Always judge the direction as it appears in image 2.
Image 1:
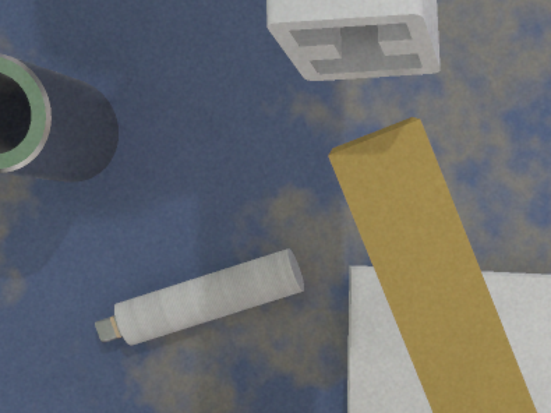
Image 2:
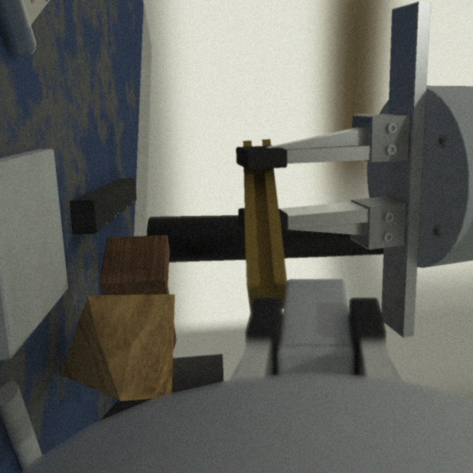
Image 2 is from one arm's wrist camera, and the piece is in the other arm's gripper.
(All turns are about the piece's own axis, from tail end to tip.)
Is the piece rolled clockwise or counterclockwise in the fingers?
Counterclockwise
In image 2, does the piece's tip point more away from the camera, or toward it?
Toward
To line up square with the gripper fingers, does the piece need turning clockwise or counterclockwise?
Clockwise
